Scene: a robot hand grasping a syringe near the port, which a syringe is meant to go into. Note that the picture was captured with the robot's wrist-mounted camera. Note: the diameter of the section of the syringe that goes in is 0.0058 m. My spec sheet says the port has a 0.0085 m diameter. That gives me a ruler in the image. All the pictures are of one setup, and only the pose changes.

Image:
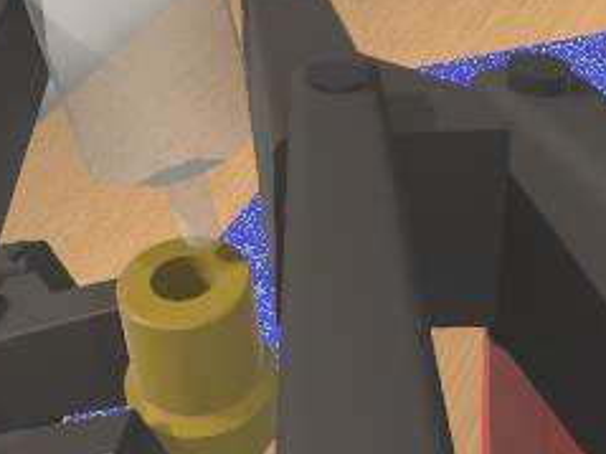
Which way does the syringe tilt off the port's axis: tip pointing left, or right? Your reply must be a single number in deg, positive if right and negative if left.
7

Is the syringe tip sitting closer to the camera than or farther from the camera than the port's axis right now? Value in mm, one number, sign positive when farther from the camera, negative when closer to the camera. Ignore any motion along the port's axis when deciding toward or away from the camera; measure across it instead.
3.7
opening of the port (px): (183, 277)
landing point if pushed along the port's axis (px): (206, 254)

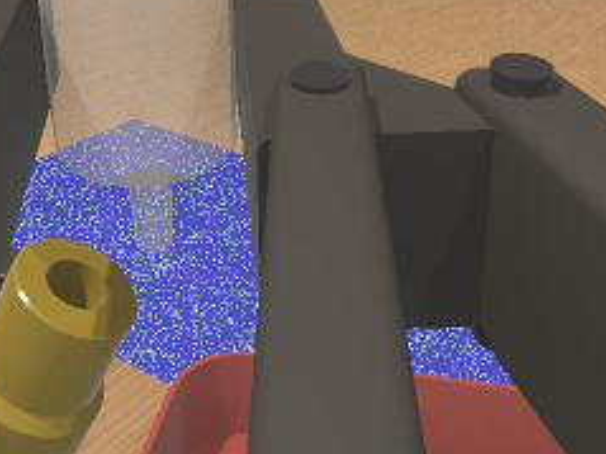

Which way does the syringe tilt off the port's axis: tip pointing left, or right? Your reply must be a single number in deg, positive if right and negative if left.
26

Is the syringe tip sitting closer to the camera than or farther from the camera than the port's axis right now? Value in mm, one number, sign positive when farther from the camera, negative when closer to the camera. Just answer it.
3.8
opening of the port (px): (77, 283)
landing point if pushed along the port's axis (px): (128, 290)

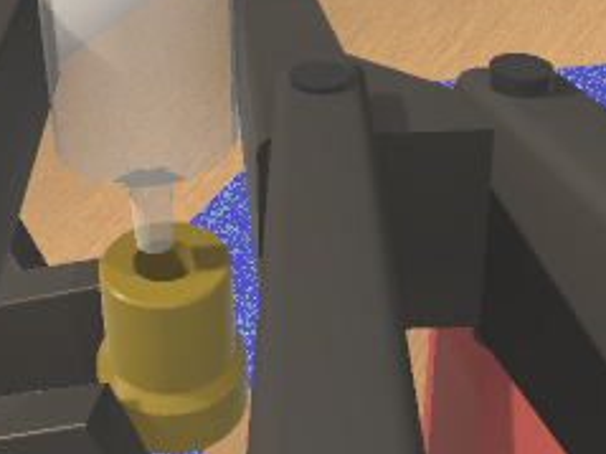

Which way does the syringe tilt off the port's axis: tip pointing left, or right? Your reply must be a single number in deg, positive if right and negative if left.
0

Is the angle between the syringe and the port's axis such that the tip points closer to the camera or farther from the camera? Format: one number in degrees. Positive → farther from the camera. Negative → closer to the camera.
0

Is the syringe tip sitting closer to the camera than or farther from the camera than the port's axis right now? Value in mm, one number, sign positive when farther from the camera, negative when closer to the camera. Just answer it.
0.2
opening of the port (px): (165, 260)
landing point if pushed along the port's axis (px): (156, 259)

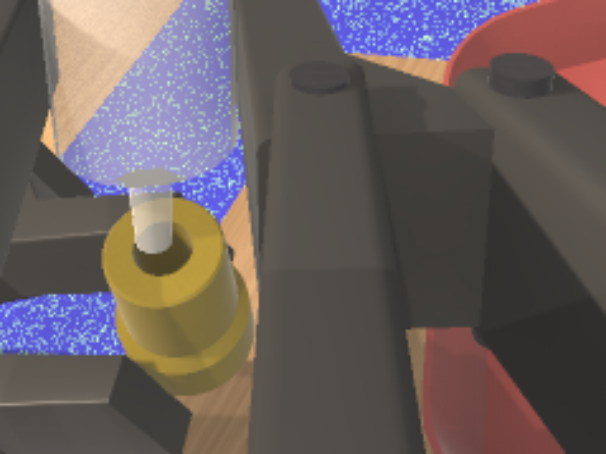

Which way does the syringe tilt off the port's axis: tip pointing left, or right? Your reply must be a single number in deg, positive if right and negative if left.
-11

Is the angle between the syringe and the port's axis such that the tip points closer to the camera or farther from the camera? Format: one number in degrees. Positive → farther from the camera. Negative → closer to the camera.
-17

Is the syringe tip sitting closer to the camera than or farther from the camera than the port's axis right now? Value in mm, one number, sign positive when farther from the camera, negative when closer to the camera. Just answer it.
-4.2
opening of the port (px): (162, 248)
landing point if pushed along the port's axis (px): (165, 275)

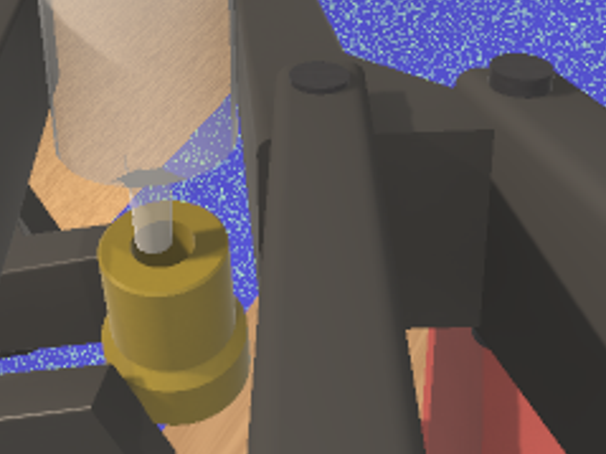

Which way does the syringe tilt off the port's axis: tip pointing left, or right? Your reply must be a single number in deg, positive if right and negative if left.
-3

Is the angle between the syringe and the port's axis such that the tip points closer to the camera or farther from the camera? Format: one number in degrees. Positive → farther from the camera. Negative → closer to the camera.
-7

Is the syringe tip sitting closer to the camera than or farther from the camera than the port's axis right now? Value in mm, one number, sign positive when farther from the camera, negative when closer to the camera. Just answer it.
-1.1
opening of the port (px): (162, 243)
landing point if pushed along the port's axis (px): (155, 250)

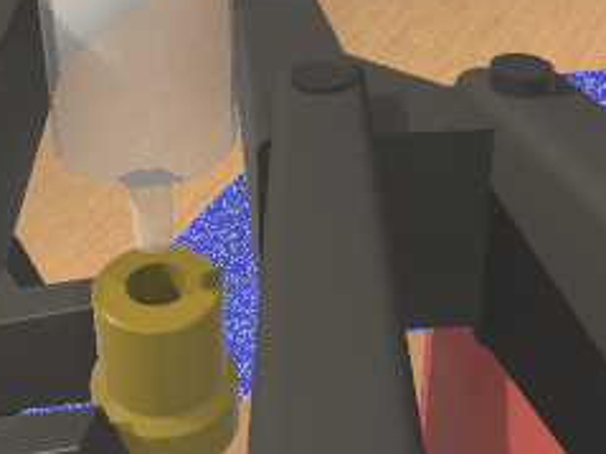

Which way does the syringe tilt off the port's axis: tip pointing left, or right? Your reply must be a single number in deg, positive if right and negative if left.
0

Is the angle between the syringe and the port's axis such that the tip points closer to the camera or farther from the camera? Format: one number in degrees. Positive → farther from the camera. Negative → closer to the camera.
0

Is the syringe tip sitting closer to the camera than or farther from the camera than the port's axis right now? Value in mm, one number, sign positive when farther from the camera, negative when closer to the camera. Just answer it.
0.0
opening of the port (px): (157, 283)
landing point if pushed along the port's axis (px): (157, 283)

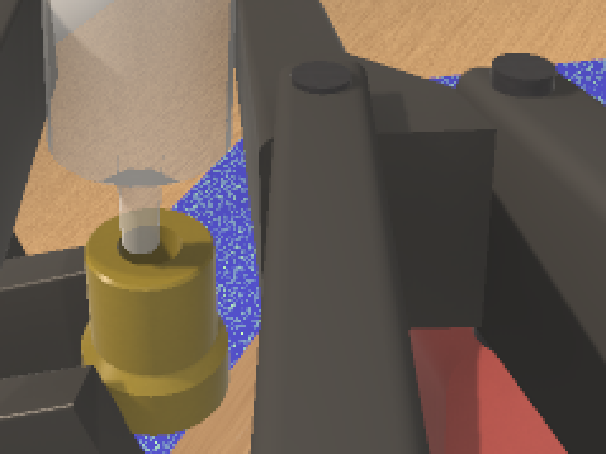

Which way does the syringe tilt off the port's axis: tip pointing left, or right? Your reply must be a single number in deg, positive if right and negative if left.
-3

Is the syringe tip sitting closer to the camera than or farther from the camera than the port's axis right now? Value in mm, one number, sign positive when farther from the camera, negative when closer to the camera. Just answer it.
-2.6
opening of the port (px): (149, 244)
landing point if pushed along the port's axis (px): (140, 257)

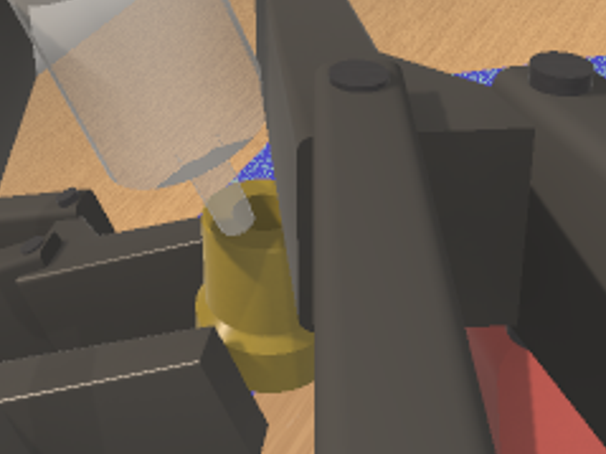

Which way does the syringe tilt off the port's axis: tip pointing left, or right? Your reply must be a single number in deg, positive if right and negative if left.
21

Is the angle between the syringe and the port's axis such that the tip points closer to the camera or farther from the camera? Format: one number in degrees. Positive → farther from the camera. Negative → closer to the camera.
3

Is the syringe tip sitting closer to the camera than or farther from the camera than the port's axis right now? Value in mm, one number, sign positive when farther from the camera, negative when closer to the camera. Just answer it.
-8.9
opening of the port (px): (263, 211)
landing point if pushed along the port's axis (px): (238, 252)
